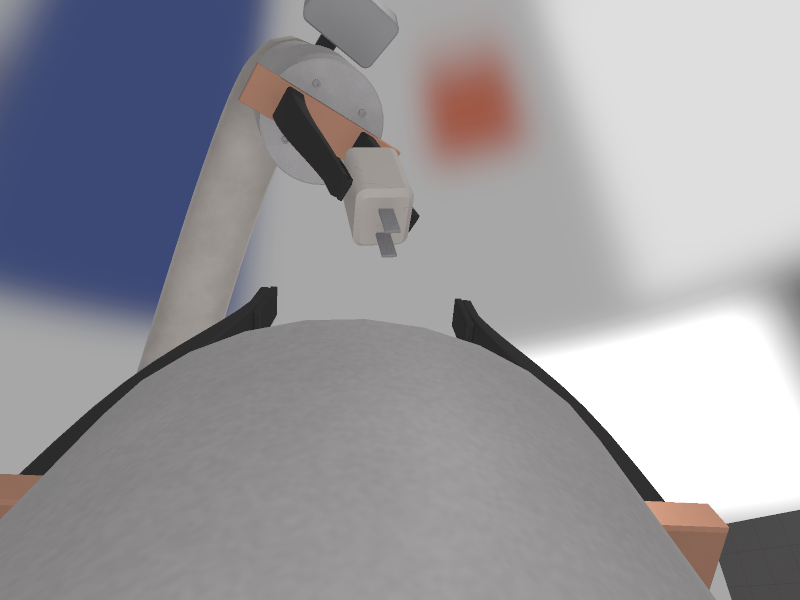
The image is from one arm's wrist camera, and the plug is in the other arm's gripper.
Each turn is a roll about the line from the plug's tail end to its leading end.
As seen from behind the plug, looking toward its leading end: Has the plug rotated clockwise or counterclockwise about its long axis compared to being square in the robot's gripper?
clockwise

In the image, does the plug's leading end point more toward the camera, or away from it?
toward

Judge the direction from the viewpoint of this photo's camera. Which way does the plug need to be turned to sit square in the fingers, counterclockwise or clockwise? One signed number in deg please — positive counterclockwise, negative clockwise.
-31
